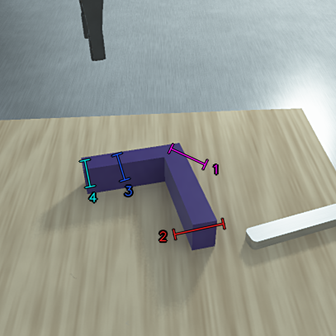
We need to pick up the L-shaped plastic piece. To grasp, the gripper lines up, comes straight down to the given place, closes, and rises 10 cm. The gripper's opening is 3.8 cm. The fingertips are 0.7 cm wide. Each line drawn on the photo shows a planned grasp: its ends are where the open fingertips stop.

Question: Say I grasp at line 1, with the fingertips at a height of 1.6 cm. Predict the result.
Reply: It slips out as the fingers close.
